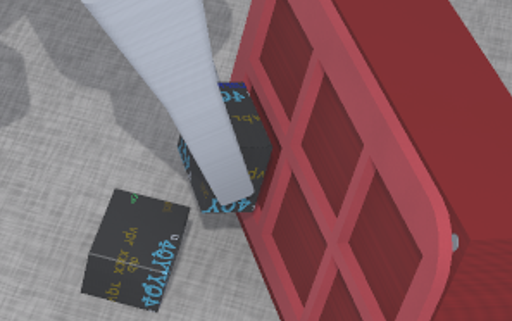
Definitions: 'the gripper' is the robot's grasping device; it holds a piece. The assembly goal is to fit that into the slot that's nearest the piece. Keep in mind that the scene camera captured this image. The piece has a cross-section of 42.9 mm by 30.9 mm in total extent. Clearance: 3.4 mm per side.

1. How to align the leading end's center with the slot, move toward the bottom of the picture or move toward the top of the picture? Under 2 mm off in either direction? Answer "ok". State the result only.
ok

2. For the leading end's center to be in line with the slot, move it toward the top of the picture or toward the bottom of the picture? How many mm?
Down, 0.7 mm

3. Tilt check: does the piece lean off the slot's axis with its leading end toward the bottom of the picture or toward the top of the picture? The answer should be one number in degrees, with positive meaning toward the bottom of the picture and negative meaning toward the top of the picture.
1

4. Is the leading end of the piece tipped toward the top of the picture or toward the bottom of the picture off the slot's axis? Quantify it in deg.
Down, 1°
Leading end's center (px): (249, 146)
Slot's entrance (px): (251, 148)
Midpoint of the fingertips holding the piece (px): (227, 160)
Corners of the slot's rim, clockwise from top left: (245, 70), (282, 148), (257, 225), (224, 148)
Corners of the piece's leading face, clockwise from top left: (244, 83), (272, 147), (253, 210), (227, 145)
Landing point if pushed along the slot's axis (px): (253, 146)
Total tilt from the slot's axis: 1°
